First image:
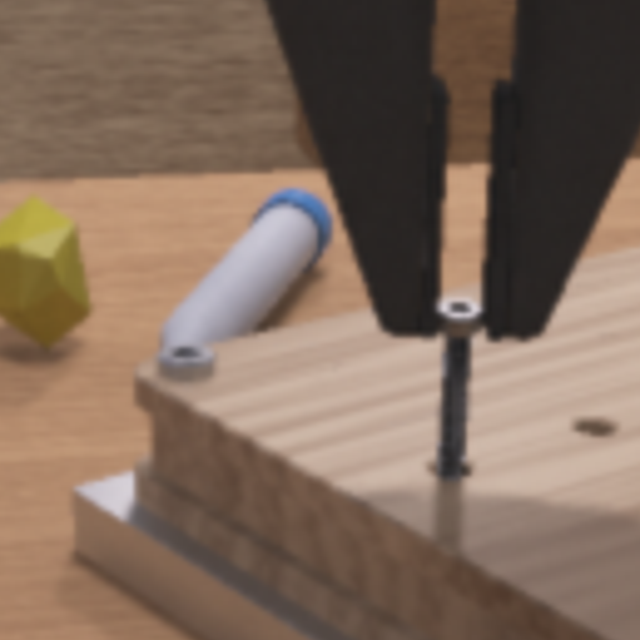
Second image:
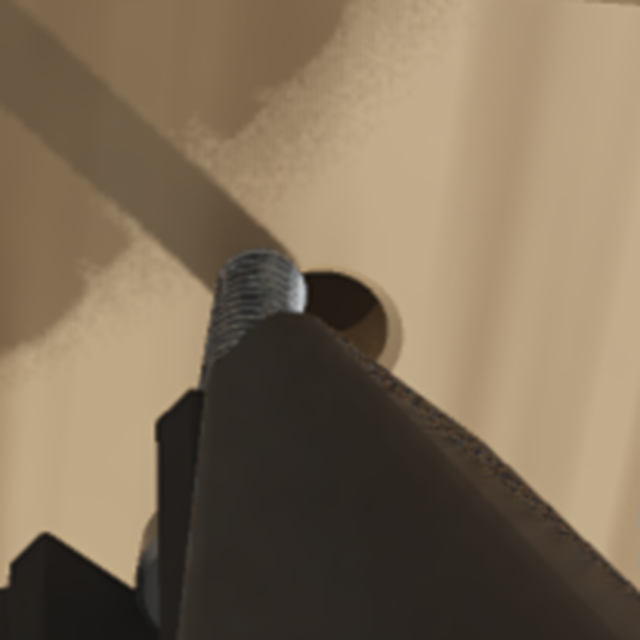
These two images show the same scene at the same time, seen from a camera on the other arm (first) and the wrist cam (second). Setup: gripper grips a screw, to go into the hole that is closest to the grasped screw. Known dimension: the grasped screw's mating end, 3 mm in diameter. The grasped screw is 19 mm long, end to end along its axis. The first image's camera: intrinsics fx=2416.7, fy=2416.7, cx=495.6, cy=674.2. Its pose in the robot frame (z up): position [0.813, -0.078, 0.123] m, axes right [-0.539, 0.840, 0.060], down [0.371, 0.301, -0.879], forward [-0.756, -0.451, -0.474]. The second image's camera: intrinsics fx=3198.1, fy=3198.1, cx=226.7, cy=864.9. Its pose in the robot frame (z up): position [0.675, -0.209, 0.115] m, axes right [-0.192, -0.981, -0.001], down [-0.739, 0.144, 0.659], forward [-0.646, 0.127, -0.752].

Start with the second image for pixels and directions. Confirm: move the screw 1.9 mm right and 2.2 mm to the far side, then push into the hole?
No. Swing the screw's rear end 4 deg right and 4 deg to the far side, pivoting on its leading end. Then make that move, and slide it straight in.
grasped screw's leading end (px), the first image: (450, 475)
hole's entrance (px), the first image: (450, 467)
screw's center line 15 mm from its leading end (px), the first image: (457, 343)
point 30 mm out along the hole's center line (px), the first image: (466, 183)
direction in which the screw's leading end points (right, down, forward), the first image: [-0.06, 0.82, 0.56]
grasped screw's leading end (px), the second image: (260, 287)
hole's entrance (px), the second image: (319, 337)
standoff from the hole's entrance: 0.3 mm
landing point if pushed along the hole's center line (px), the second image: (260, 282)
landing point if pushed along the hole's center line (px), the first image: (449, 478)
